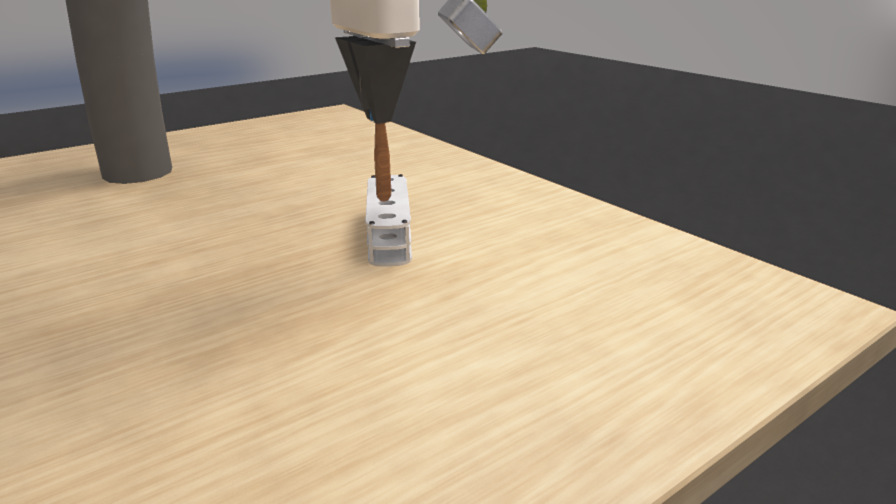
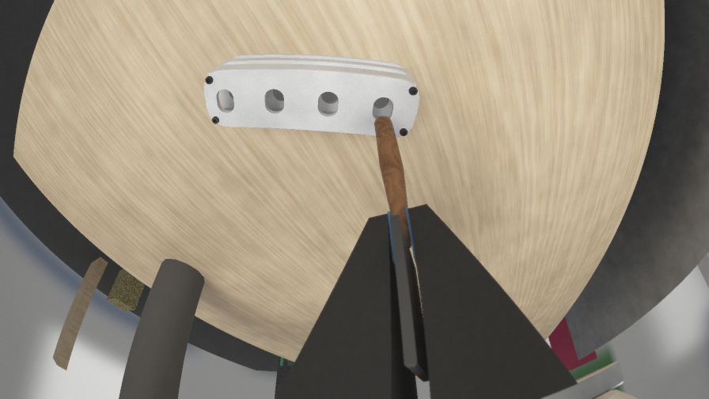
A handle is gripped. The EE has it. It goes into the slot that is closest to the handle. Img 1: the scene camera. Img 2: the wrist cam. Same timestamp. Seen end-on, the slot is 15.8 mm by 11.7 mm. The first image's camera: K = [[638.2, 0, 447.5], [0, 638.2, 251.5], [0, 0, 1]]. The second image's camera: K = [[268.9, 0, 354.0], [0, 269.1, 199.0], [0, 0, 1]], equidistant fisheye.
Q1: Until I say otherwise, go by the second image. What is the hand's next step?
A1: Roll the handle 25.2° clockwise, as seen from its rear end. Shift the handle 1 mm to the right and 1 mm nearer to the camera. Then guide it straight in.

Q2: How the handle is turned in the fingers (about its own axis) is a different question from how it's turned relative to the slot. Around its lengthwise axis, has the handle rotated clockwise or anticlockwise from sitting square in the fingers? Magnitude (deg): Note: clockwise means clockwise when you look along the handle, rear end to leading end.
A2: 0.0°
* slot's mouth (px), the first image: (387, 216)
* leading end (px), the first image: (384, 200)
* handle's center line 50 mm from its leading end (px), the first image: (381, 142)
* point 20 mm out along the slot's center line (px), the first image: (386, 194)
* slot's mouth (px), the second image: (382, 109)
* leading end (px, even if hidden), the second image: (383, 123)
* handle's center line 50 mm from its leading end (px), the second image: (394, 184)
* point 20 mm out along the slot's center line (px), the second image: (386, 125)
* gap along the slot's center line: 14 mm
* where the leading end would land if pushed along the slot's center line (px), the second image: (381, 112)
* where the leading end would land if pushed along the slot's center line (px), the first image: (385, 215)
